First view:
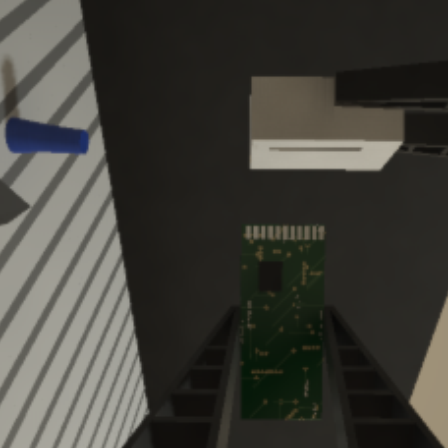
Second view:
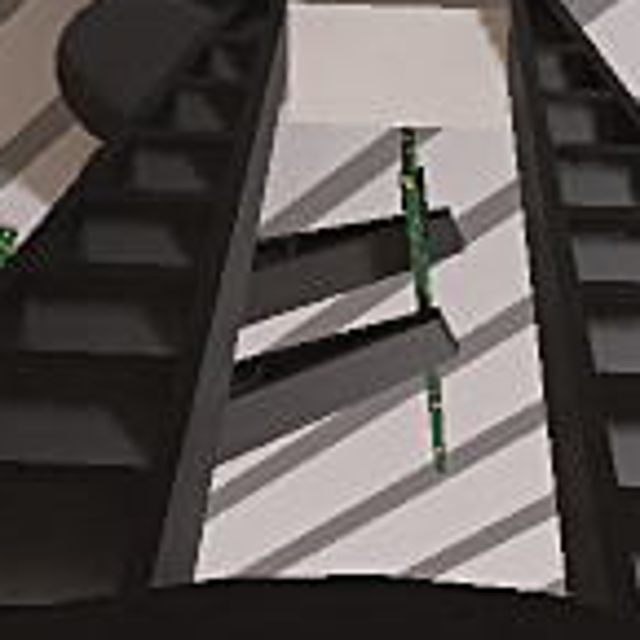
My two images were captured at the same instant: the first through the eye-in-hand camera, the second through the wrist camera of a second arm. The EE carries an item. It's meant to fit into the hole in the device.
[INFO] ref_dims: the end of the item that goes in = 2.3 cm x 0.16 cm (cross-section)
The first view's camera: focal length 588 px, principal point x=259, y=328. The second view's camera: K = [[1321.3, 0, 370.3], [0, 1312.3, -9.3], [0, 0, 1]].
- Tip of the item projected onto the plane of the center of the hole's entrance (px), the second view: x=410, y=21

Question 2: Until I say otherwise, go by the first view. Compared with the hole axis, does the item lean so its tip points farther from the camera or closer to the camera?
Closer

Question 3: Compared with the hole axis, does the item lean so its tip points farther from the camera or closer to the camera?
Closer
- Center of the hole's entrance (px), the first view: x=315, y=149
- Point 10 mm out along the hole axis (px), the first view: x=315, y=187
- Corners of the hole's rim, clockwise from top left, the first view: x=269, y=147, x=362, y=147, x=360, y=151, x=268, y=150

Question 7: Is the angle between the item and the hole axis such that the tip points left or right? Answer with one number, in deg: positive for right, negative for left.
1

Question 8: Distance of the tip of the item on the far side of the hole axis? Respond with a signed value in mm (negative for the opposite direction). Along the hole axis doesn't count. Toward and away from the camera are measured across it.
6.7

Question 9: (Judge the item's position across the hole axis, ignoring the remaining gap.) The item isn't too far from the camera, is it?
Yes, it is.
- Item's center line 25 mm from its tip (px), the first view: x=282, y=315

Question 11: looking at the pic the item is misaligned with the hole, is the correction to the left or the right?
to the right
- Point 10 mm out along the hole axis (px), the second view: x=353, y=109
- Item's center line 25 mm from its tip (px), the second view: x=421, y=273
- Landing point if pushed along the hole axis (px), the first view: x=283, y=157
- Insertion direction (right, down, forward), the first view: [0.00, -1.00, 0.01]
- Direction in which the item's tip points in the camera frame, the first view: [0.01, -0.99, -0.11]
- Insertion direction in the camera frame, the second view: [0.02, -0.91, -0.41]
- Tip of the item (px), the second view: x=406, y=134
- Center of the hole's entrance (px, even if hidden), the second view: x=354, y=44
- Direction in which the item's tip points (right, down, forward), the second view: [-0.11, -0.91, -0.41]
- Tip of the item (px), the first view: x=283, y=224

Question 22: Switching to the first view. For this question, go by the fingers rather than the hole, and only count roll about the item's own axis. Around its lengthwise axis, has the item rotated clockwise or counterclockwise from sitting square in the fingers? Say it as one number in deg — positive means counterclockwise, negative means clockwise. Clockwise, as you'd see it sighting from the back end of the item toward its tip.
-6

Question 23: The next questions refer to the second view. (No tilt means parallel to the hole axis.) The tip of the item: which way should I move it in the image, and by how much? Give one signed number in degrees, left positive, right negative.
-7°
